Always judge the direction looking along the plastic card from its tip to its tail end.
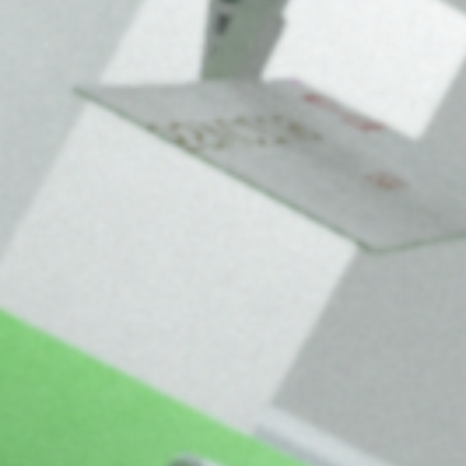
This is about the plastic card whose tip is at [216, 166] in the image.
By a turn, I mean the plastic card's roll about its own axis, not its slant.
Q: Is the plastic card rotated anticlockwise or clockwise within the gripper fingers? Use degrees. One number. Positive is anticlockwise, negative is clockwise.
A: -10

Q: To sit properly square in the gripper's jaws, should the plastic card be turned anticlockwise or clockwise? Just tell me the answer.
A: anticlockwise
